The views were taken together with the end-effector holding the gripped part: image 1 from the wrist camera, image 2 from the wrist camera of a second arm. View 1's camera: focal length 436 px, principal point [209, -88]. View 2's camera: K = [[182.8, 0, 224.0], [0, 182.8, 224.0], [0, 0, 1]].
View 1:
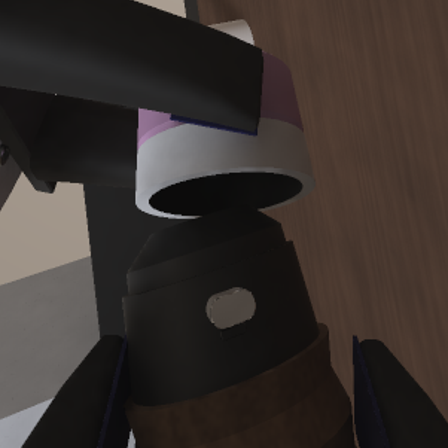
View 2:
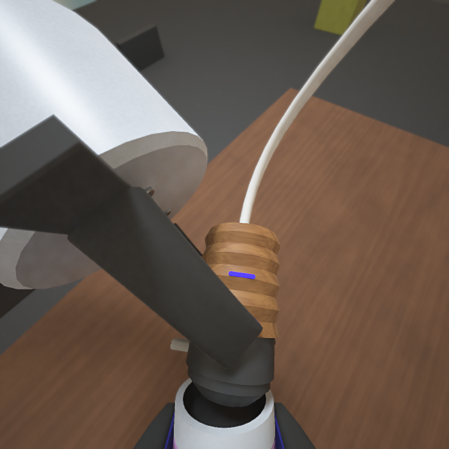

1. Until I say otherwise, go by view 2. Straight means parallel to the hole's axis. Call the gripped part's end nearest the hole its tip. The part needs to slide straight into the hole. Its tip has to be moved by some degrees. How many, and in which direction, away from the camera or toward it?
11 degrees, away from the camera.
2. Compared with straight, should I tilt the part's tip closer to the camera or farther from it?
Farther from the camera.
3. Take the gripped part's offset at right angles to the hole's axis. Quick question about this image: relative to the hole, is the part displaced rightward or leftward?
It's displaced rightward.
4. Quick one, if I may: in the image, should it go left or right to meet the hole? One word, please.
left
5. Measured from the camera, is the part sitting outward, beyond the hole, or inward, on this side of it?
Inward
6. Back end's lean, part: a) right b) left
a
